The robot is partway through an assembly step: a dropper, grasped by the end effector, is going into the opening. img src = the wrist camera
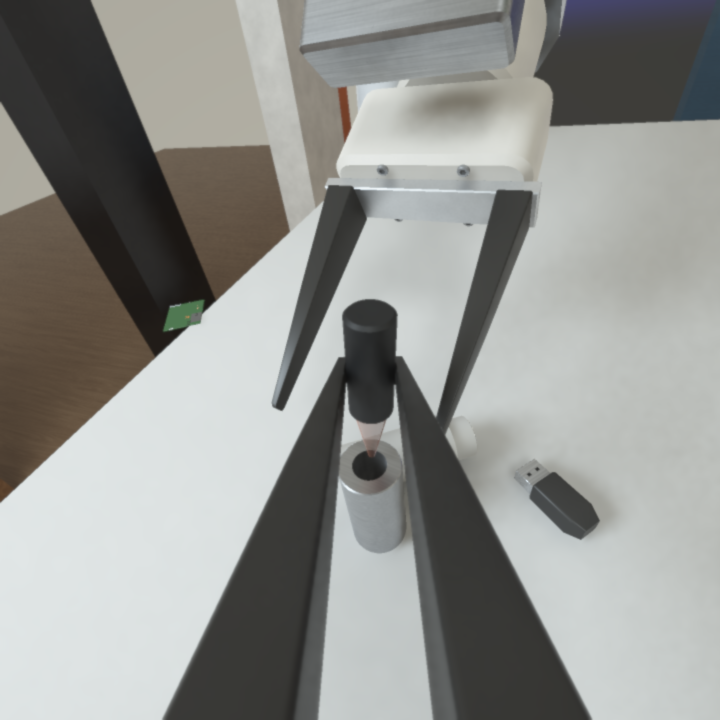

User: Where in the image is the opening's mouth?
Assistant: (369, 464)
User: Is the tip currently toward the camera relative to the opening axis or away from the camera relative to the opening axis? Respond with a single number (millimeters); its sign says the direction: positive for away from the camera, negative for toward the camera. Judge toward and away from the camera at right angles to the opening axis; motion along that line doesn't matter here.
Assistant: 1.4
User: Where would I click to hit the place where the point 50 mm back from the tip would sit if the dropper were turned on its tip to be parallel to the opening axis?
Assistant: (355, 350)
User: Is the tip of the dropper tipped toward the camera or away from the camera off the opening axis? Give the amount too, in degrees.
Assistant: Away, 1°
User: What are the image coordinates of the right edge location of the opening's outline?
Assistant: (387, 461)
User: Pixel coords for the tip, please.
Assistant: (371, 454)
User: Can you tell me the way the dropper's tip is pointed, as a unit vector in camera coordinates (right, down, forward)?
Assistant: [0.02, 0.75, 0.66]
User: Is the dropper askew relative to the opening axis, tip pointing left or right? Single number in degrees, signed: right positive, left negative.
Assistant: -5
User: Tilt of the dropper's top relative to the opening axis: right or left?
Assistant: Right
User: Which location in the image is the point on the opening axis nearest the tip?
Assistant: (368, 458)
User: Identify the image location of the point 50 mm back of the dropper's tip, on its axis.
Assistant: (370, 350)
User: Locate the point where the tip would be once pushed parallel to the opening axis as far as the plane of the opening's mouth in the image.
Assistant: (372, 461)
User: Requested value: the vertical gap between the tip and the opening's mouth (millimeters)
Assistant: 4.1 mm
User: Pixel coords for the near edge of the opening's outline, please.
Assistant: (371, 480)
